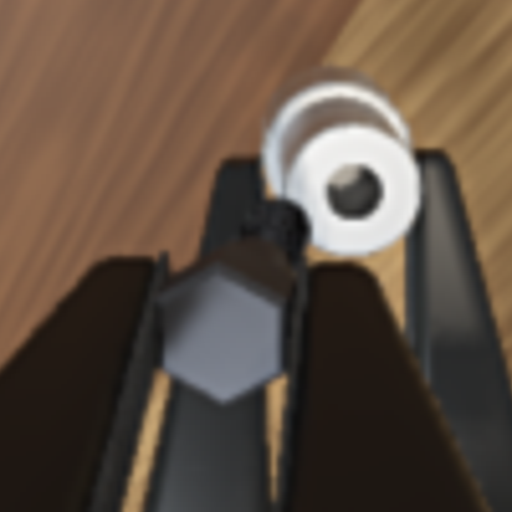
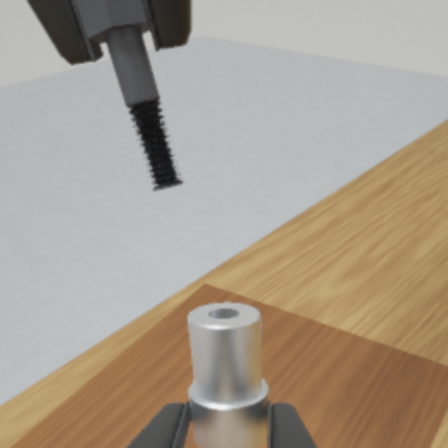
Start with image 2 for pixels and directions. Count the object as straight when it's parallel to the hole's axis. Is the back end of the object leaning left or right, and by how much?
Left, 12°
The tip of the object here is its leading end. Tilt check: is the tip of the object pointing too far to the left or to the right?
right
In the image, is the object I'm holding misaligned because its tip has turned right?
Yes
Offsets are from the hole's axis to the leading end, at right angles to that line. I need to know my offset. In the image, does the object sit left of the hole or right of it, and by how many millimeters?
Left of it, 8.3 mm
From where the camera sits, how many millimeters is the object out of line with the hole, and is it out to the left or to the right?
8.3 mm, to the left
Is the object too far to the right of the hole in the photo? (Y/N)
N
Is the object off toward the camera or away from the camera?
away from the camera
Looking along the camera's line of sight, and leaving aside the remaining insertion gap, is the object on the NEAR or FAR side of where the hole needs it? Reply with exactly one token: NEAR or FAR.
FAR
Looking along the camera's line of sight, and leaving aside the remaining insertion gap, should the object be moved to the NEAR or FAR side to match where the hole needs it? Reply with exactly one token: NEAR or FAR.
NEAR
